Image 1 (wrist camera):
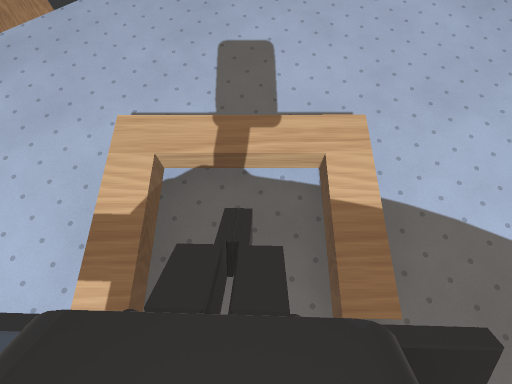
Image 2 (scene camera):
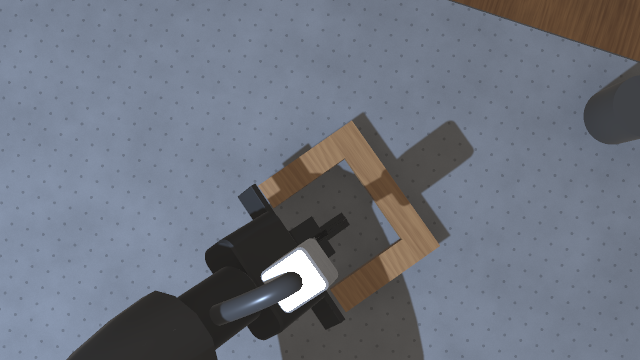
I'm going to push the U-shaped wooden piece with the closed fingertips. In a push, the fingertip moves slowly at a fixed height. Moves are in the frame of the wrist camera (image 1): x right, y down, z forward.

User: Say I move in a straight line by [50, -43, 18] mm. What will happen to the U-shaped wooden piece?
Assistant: It slides, and turns counterclockwise by about 10° (seen from above).

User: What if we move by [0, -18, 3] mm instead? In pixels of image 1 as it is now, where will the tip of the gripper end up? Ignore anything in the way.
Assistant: [239, 184]
